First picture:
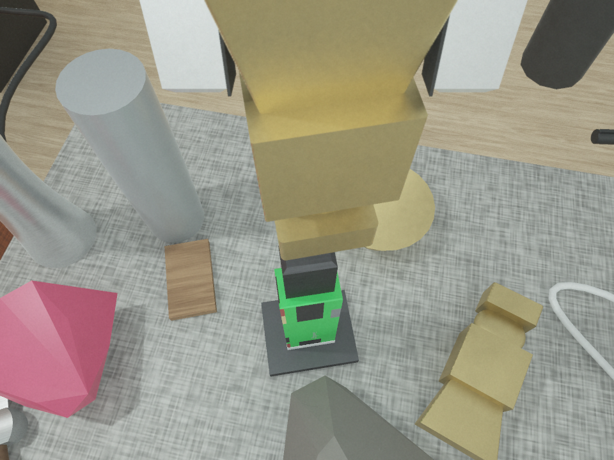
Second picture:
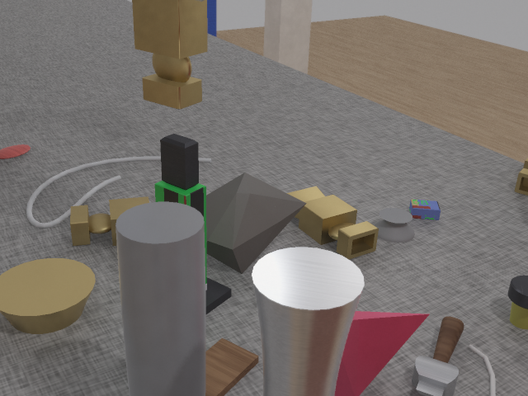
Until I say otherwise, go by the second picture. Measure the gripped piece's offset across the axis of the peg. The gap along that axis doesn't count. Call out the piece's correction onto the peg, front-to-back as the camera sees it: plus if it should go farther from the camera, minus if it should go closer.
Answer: -3.5 mm

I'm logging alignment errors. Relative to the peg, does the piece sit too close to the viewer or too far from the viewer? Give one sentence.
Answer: It sits too far from the viewer.

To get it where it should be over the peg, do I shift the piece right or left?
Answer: right
